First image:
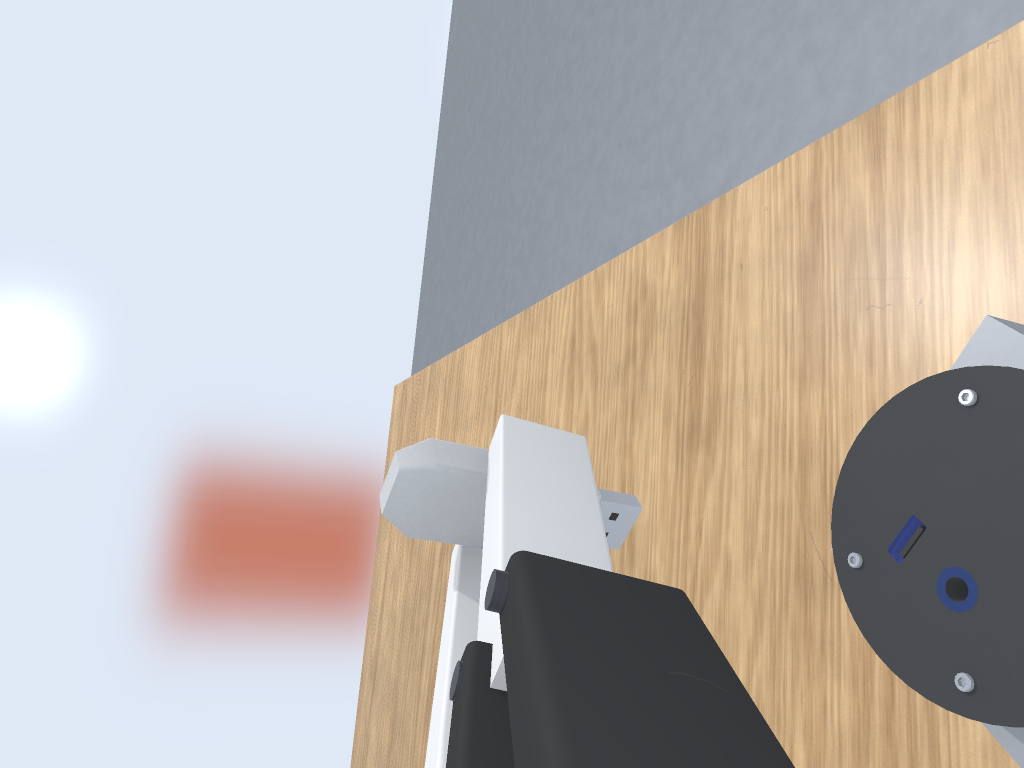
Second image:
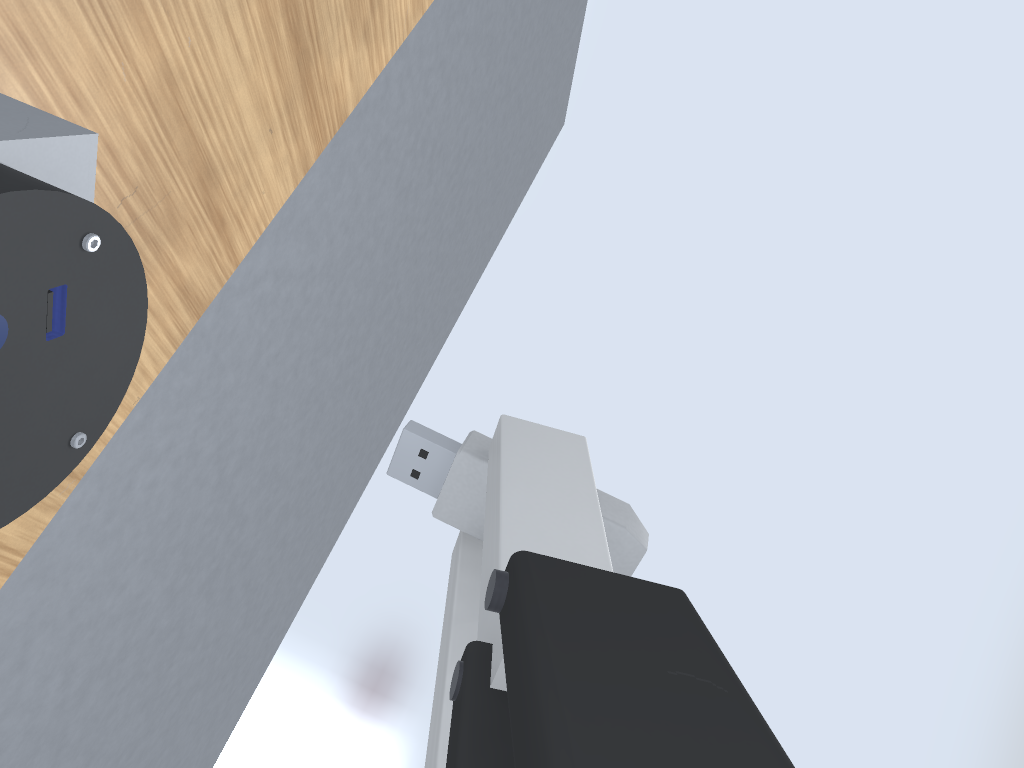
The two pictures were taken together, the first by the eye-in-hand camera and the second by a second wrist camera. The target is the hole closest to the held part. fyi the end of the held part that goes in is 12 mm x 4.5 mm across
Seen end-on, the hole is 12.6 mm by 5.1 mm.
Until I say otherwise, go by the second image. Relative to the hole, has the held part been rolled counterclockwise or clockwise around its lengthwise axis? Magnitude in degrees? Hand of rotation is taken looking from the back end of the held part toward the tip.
0°

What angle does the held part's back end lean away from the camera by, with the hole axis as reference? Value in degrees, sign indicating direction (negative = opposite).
+4

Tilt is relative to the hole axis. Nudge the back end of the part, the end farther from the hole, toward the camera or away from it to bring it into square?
Toward the camera

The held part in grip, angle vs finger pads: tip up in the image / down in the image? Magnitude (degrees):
up, 4°

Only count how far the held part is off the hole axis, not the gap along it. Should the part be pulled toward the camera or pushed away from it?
pushed

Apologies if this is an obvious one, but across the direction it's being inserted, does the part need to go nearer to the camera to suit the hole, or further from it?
further

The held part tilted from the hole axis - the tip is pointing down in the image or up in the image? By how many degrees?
up, 2°

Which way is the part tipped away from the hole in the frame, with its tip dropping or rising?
rising
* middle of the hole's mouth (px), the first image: x=906, y=539
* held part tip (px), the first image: x=627, y=522
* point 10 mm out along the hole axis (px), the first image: x=877, y=536
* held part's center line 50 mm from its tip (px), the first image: x=406, y=485
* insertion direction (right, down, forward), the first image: [0.92, 0.15, 0.37]
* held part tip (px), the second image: x=398, y=446
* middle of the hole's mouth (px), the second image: x=56, y=312
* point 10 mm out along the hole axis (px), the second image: x=96, y=330
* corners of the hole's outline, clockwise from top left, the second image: x=47, y=289, x=67, y=283, x=64, y=334, x=45, y=341
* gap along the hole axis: 81 mm
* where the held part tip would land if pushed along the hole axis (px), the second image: x=61, y=297
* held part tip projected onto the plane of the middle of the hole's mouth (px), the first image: x=896, y=546

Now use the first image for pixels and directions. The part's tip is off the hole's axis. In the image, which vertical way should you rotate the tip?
Up

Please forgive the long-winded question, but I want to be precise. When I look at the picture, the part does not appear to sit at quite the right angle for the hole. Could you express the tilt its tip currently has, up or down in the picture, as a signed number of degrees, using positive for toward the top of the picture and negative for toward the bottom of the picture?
-4°
